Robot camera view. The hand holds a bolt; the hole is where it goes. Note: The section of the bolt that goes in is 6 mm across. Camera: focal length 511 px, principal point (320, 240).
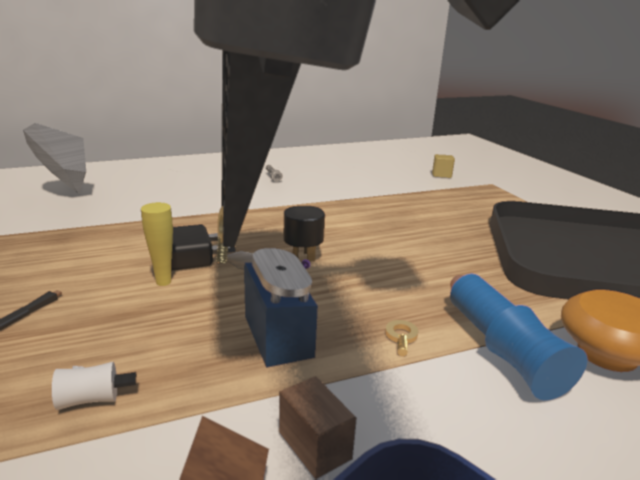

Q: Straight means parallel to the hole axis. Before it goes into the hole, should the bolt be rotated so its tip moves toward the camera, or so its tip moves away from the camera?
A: It should be rotated so its tip moves away from the camera.
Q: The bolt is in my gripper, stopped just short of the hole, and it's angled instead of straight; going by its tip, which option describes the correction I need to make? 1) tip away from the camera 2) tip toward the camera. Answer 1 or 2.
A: 1
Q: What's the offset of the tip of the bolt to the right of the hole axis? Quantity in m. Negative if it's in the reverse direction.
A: -0.0330
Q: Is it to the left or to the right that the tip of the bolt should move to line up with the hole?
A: Right
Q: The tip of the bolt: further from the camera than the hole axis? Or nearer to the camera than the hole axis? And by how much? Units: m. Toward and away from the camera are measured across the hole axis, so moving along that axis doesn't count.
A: 0.0026 m nearer
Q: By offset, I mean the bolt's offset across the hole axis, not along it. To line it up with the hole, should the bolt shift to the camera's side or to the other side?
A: the other side
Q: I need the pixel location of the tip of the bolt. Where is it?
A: (221, 261)
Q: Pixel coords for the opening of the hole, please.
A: (281, 268)
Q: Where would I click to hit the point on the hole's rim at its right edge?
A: (286, 268)
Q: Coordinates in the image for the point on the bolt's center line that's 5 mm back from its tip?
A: (222, 252)
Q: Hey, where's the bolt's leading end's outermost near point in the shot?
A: (221, 262)
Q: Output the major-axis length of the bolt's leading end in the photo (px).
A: 11
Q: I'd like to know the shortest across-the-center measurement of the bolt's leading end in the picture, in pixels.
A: 3
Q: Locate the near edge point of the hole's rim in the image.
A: (281, 270)
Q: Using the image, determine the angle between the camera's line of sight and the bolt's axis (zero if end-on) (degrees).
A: 76.2
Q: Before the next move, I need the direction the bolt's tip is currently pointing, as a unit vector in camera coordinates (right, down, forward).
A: [-0.11, 0.98, 0.18]
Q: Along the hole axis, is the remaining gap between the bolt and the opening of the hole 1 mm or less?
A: Yes
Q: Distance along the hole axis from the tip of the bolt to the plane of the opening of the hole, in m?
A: 0.0007 m
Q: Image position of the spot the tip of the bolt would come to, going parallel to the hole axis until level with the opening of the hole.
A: (221, 262)
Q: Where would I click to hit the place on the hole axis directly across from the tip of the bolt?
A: (281, 266)
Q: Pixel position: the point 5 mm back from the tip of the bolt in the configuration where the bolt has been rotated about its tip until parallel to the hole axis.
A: (222, 253)
